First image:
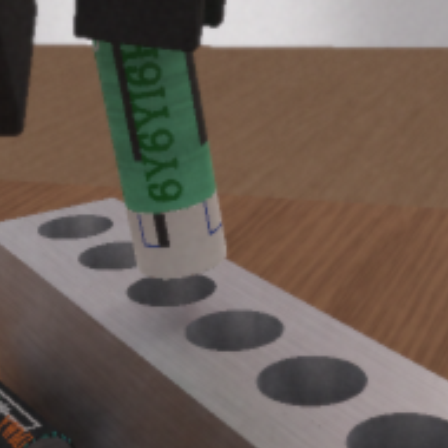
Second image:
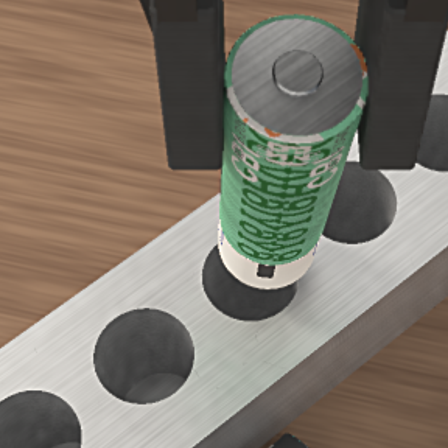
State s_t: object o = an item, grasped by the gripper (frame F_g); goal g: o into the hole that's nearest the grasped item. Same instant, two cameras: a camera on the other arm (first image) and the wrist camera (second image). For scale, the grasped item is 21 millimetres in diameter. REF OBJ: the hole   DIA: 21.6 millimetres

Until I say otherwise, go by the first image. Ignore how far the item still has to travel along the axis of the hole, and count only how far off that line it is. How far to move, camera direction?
4 mm away from the camera.

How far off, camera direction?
4 mm too close to the camera.

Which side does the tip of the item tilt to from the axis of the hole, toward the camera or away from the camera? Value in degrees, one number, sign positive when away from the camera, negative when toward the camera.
1.2

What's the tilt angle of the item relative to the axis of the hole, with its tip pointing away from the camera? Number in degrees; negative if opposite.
1.2

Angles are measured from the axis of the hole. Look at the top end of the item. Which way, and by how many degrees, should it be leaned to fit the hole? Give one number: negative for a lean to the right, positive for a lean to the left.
-5.9°

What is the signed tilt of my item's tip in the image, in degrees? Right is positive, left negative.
5.9°
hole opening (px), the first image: (171, 289)
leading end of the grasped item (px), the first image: (182, 261)
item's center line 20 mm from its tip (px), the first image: (167, 179)
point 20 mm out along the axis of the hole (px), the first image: (165, 209)
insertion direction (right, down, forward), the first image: [0.06, 0.93, 0.35]
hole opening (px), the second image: (250, 275)
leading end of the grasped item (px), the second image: (267, 242)
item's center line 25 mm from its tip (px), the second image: (275, 197)
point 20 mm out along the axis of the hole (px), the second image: (250, 236)
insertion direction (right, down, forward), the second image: [0.00, 0.39, 0.92]
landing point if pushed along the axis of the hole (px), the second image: (266, 259)
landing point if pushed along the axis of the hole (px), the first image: (184, 294)

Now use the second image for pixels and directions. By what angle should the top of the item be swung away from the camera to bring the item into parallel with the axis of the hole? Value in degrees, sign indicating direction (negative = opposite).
5.4

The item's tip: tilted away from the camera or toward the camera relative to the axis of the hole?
away

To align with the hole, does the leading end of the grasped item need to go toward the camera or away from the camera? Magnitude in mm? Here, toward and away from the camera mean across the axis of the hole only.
4 mm toward

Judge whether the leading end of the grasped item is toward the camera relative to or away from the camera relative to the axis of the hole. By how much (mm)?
4 mm away
